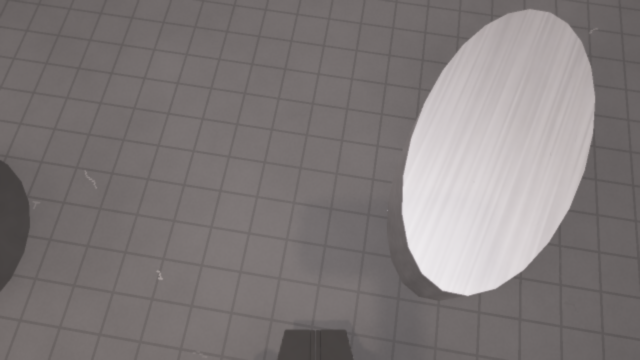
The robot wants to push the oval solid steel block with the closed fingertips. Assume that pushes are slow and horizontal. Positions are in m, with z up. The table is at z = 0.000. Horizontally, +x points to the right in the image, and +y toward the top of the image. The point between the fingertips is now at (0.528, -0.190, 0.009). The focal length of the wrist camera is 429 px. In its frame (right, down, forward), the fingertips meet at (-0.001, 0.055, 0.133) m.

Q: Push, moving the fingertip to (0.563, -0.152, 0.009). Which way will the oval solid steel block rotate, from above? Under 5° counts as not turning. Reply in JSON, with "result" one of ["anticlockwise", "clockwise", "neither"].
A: {"result": "neither"}

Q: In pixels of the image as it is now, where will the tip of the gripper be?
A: (416, 235)

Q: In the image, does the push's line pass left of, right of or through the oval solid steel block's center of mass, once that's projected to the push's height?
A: Through it
